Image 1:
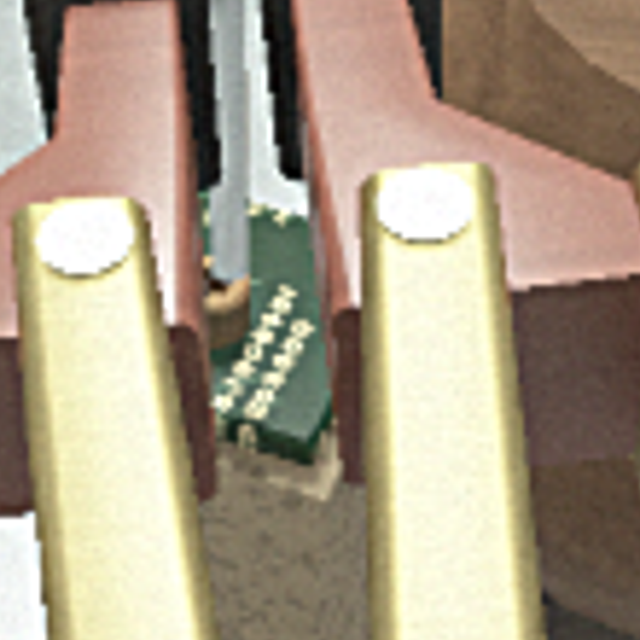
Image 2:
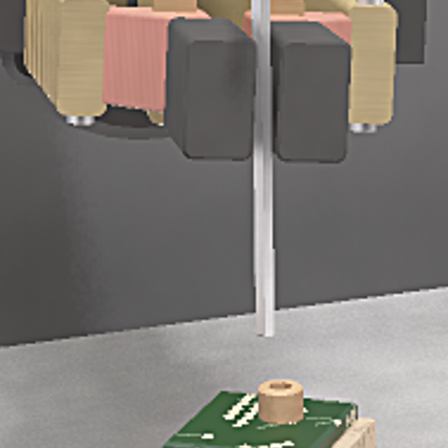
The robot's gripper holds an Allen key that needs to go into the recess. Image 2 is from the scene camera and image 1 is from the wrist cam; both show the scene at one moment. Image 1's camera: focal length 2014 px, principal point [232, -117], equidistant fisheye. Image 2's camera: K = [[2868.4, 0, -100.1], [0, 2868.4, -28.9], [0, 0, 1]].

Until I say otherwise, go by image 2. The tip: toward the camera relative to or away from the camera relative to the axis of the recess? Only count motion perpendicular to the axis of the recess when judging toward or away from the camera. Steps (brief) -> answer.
Image 2: tip at [265, 334], recess at [280, 386]
Image 1: tip at [230, 270], recess at [210, 280]
Let g be the gap along the axis, d the offset away from image 2's camera, and s the offset to the right in image 2
s ≈ -1.9 mm
In image 2 it looks 7.7 mm out along the axis: 0.95 g + 0.31 d = 7.7
In image 1 it looks 0.8 mm out along the axis: 0.71 g - 0.71 d + 0.06 s = 0.8
Solving: g = 6.4 mm, d = 5.1 mm
Final answer: away
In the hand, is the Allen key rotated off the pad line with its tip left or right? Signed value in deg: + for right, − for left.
4
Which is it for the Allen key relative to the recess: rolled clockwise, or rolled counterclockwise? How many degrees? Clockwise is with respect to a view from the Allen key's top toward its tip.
Can't tell exactly from this view: probably between 11° counterclockwise and 62° counterclockwise. I'd look again from closer, or from another side.
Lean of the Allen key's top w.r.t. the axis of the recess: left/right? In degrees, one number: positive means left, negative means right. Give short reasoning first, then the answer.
Tip at [265, 334]
50 mm back along its center line: [260, 7]
If it were straight, that would be at [252, 8]
The difference has a component of 8.2 px right
At about 6.81 px/mm, that's 8.2 / 6.81 = 1.2 mm
Its top leans asin(1.2 / 50) = 1° that way, so its tip points left
Final answer: -1
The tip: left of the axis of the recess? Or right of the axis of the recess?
left
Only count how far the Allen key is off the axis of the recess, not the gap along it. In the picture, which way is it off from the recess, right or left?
left
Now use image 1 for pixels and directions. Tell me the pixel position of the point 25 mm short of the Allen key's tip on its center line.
[225, 26]
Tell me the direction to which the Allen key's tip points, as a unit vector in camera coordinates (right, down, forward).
[0.01, 0.82, 0.58]
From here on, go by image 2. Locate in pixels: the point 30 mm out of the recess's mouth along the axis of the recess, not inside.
[272, 190]
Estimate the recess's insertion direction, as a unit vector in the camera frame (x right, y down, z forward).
[0.06, 0.98, 0.17]
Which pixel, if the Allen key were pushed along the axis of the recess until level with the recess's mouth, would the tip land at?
[266, 375]
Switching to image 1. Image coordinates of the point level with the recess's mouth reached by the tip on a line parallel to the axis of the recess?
[229, 326]
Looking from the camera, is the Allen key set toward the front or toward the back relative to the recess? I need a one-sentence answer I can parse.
It is set toward the front.
